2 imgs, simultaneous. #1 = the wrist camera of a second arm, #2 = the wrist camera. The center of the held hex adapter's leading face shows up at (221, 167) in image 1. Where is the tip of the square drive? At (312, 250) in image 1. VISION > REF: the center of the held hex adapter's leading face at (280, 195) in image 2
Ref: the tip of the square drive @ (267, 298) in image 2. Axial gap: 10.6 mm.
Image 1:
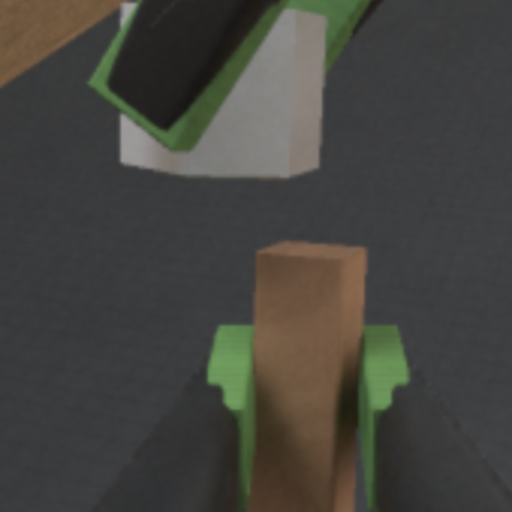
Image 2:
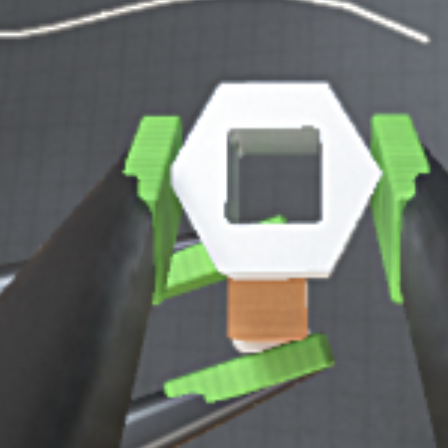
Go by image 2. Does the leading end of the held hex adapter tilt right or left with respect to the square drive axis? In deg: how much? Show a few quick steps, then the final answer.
Leading end at (280, 195)
20 mm back along its center line: (274, 176)
If it were straight, that would be at (280, 173)
The difference has a component of 6.4 px left
At about 7.33 px/mm, that's 6.4 / 7.33 = 0.9 mm
Its back end leans asin(0.9 / 20) = 3° that way, so its leading end points right
So: right, 3°

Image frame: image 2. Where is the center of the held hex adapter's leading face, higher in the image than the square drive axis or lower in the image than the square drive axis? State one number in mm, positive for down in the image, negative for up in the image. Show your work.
Leading end at (280, 195), square drive at (267, 298)
Gap along the axis ≈ 10.6 mm
Pushed straight on, it lands at (280, 205)
Its miss has a component of 93.0 px up in the image
Scale that way ≈ 6.25 px/mm
Offset = 93.0 / 6.25 = 14.9 mm
So: -14.9

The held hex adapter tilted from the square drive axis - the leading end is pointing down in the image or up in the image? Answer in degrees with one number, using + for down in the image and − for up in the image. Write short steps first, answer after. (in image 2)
Leading end at (280, 195)
20 mm back along its center line: (274, 176)
If it were straight, that would be at (280, 173)
The difference has a component of 3.4 px down in the image
At about 7.33 px/mm, that's 3.4 / 7.33 = 0.5 mm
Its back end leans asin(0.5 / 20) = 1° that way, so its leading end points up in the image
So: -1

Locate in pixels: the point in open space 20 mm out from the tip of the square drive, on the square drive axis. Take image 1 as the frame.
(318, 105)

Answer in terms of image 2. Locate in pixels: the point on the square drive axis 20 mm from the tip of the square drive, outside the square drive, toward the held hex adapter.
(266, 291)

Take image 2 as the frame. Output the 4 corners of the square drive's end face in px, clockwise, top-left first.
(228, 257), (306, 257), (307, 339), (227, 339)

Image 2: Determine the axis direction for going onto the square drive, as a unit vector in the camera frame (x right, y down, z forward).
[0.00, 0.33, 0.94]

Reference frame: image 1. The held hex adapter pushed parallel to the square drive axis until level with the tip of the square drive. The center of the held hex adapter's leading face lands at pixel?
(219, 240)

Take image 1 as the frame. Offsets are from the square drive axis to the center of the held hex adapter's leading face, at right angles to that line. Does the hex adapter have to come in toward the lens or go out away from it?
in

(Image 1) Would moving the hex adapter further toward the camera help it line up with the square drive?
Yes
